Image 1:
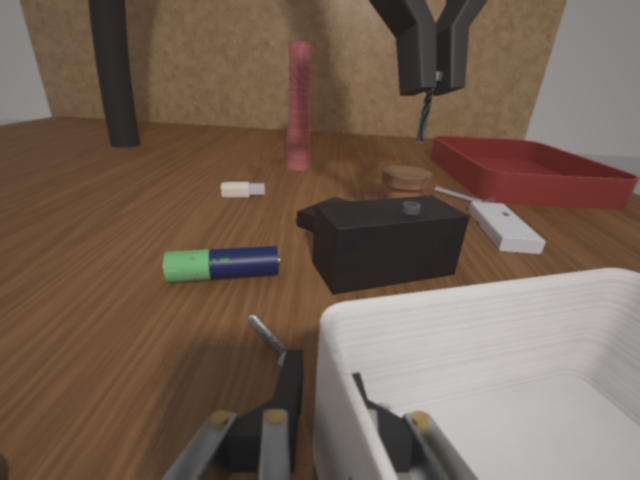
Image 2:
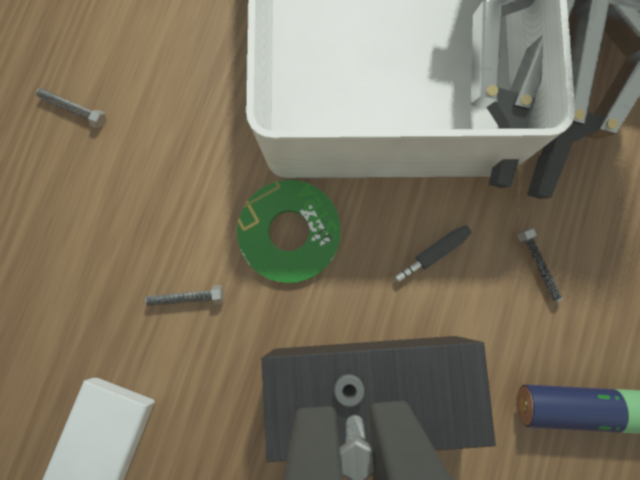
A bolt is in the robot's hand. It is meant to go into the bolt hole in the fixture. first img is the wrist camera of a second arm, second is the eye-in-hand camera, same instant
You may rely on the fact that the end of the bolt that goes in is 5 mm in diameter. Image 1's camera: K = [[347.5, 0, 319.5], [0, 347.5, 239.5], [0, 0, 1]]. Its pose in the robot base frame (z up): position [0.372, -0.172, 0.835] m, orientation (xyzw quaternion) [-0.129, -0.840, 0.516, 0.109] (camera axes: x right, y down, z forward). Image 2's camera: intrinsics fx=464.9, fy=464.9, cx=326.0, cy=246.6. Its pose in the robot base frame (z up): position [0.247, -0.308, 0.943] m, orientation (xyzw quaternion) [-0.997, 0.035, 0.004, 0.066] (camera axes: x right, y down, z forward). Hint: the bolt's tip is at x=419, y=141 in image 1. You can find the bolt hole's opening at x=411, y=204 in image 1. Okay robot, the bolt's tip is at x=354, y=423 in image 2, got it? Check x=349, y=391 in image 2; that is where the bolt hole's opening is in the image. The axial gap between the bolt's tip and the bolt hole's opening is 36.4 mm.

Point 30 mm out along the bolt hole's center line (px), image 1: x=420, y=154
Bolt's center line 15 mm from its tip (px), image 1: x=425, y=113
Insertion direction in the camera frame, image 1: [-0.05, 0.90, 0.44]
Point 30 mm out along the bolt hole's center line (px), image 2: x=353, y=408
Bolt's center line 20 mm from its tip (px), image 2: x=356, y=442
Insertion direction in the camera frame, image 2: [0.01, 0.13, 0.99]
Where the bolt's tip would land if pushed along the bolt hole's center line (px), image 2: x=350, y=399
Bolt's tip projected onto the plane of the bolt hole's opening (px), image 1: x=409, y=202

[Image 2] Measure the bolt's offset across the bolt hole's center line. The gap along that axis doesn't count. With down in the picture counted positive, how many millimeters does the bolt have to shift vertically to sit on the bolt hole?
-3.0 mm

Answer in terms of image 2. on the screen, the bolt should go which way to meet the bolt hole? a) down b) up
b

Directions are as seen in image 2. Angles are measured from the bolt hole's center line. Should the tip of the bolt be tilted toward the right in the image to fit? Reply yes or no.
no

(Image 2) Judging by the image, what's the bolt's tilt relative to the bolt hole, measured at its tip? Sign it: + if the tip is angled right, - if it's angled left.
1.8°

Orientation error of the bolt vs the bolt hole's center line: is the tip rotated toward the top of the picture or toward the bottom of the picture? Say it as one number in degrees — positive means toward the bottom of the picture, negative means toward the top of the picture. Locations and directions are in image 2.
0.4
